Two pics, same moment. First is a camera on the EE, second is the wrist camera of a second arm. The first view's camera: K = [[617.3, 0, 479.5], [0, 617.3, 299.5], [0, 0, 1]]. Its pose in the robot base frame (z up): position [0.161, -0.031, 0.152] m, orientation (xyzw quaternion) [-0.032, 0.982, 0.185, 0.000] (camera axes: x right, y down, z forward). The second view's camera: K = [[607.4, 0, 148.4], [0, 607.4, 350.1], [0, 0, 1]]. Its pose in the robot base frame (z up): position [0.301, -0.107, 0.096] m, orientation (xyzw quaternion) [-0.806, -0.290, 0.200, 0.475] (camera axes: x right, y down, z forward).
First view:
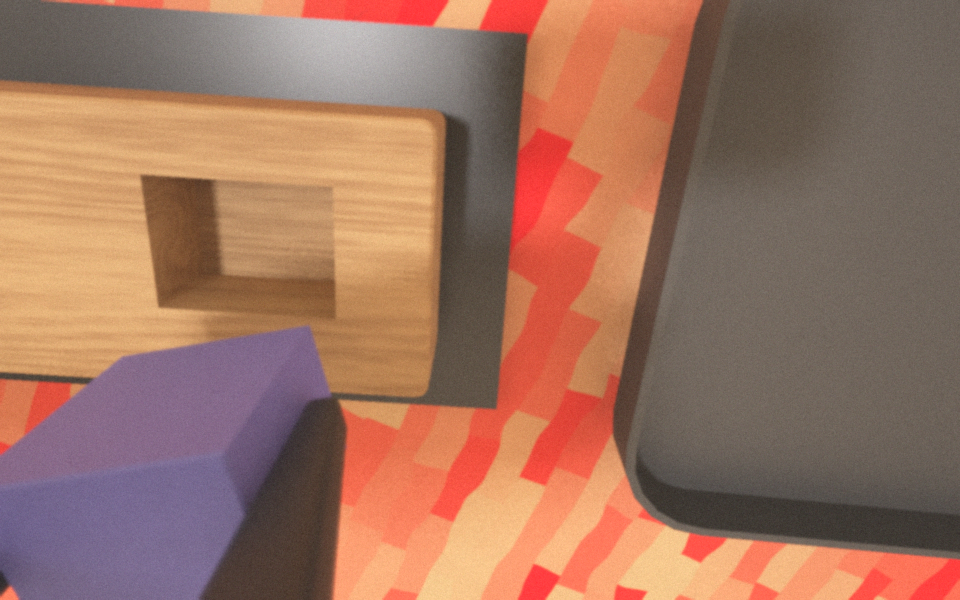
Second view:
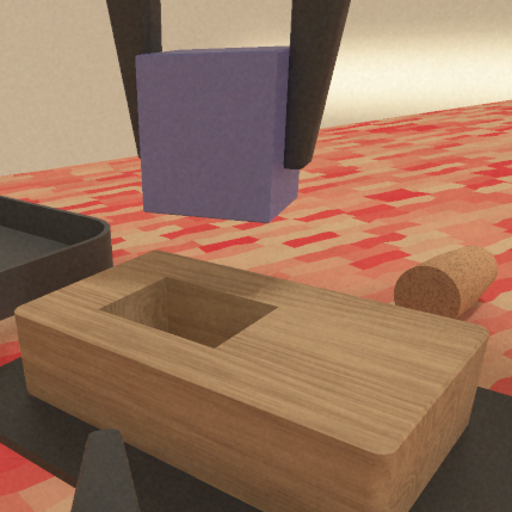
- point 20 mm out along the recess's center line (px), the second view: (185, 234)
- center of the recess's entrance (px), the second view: (187, 308)
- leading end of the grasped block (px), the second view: (221, 205)

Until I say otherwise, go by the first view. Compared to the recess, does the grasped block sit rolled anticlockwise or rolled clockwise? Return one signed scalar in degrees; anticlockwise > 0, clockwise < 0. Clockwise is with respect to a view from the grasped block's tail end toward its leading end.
14

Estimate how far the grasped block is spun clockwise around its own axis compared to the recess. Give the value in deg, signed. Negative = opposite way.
-14
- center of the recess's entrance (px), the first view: (242, 249)
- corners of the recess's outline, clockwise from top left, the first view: (139, 174), (332, 186), (336, 319), (158, 308)
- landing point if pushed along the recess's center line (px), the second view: (221, 277)
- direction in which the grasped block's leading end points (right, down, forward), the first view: [0.01, -0.36, 0.93]
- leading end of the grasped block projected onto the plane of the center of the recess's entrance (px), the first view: (274, 351)
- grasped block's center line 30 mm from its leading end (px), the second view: (222, 89)
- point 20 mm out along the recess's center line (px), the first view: (200, 282)
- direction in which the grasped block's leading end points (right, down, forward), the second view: [0.05, 0.88, 0.47]

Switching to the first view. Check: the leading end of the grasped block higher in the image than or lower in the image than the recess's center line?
lower

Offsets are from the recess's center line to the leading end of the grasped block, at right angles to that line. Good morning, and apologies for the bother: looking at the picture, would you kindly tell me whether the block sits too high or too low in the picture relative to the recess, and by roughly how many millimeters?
Too low, by 23.5 mm
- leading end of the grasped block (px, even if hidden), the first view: (238, 401)

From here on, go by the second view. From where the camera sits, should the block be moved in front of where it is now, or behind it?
in front

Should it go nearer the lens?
Yes
